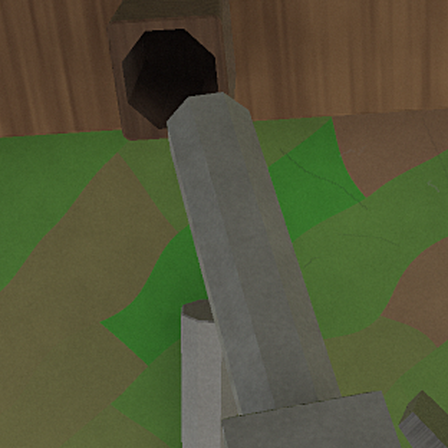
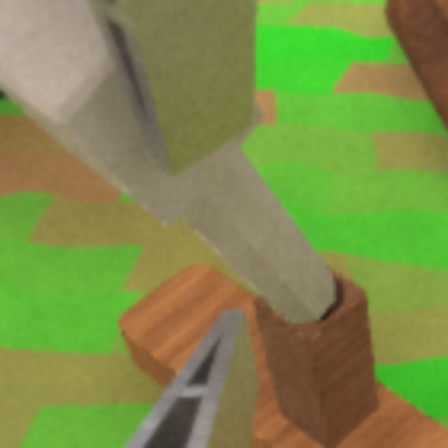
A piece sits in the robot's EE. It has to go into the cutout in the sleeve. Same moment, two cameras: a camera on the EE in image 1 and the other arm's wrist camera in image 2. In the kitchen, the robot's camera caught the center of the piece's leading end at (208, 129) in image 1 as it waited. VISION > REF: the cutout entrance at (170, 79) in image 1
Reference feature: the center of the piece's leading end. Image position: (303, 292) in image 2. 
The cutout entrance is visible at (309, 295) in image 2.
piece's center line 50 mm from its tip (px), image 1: (274, 356)
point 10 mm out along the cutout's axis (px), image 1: (166, 93)
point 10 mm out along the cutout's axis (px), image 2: (303, 263)
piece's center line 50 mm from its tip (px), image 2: (213, 188)
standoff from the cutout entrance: 10.0 mm
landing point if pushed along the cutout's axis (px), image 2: (309, 324)
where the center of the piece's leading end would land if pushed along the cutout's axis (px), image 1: (211, 114)
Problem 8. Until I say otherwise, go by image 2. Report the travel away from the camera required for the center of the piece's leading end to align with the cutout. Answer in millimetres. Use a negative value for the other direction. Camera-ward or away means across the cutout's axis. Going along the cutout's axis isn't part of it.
8.2
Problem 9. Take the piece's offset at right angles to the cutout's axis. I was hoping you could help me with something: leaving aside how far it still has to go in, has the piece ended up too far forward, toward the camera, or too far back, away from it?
forward
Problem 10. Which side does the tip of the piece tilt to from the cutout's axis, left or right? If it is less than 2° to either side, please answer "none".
right
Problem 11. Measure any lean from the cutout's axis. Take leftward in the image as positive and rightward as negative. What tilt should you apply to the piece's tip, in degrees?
12°
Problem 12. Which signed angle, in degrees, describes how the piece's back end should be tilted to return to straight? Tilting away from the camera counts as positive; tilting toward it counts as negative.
+22°
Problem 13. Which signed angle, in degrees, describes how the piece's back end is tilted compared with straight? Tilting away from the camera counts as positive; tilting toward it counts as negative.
-22°
